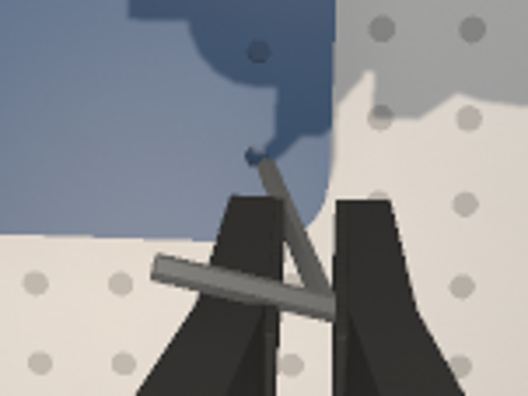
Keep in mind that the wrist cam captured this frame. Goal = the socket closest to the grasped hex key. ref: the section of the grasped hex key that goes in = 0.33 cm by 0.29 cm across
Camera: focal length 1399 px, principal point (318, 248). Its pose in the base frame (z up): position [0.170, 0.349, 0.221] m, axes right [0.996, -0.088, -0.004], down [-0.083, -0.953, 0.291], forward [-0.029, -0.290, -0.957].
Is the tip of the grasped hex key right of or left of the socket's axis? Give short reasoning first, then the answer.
Leading end at (266, 167), socket at (256, 156)
Gap along the axis ≈ 4.2 mm
Pushed straight in, it lands at (267, 161)
Its miss has a component of 11.6 px right
Scale that way ≈ 6.35 px/mm
Offset = 11.6 / 6.35 = 1.8 mm
Answer: right

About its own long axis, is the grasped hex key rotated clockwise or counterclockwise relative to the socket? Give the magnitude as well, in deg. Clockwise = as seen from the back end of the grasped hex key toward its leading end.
Hard to tell from this view: probably between 20° clockwise and 20° counterclockwise. A closer look or another angle would help.

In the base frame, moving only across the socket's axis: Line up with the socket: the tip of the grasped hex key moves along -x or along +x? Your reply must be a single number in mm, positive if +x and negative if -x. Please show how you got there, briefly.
Move right ≈ -1.8 mm, along [1.00, -0.09, 0.00]
Move down in the image ≈ -0.8 mm, along [-0.09, -1.00, 0.00]
x: -1.8 × 1.0 + -0.8 × -0.09 = -1.7 mm
Answer: -1.7

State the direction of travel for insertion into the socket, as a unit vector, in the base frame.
[0.00, 0.00, -1.00]

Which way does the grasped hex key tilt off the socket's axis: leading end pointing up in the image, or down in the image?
up

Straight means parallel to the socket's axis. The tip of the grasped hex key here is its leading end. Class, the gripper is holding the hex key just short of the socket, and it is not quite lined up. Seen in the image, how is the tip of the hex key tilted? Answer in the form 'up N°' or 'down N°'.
up 2°

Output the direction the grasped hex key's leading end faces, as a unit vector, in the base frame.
[-0.15, 0.06, -0.99]

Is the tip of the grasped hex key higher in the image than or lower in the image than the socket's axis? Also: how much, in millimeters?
0.8 mm lower

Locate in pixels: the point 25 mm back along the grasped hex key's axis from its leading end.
(287, 217)

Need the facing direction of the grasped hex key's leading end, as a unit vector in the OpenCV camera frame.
[-0.15, -0.33, 0.93]

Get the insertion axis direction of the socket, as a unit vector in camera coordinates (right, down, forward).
[0.00, -0.29, 0.96]

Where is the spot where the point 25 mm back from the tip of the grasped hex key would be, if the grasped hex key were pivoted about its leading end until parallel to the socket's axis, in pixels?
(259, 210)

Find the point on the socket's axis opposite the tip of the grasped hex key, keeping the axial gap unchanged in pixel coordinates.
(254, 162)

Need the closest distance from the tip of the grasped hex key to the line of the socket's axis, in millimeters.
2.0
